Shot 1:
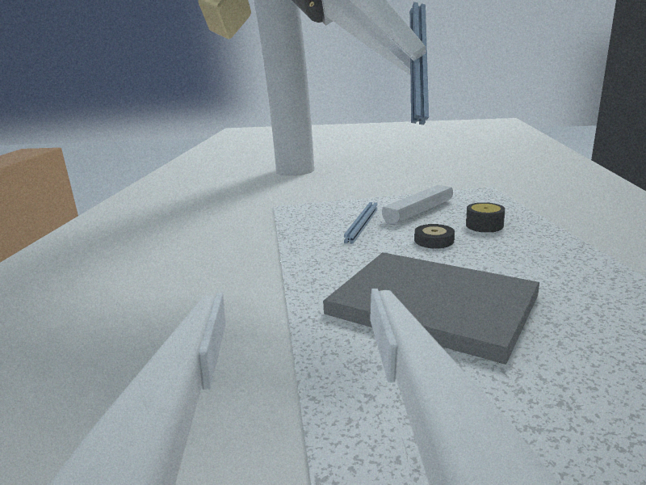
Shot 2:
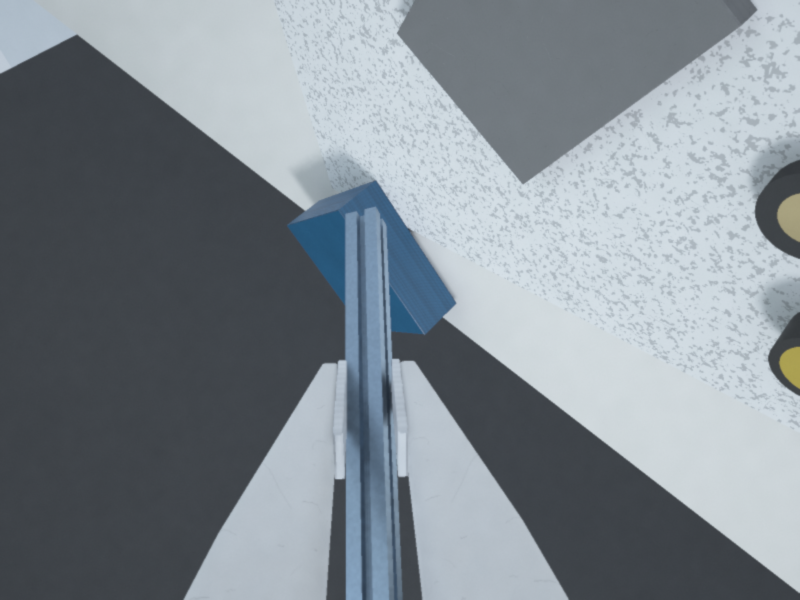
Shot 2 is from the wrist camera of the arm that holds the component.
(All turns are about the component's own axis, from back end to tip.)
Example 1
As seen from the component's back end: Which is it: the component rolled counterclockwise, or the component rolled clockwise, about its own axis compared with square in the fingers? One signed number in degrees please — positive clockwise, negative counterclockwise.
-19
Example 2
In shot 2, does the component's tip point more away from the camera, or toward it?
Away
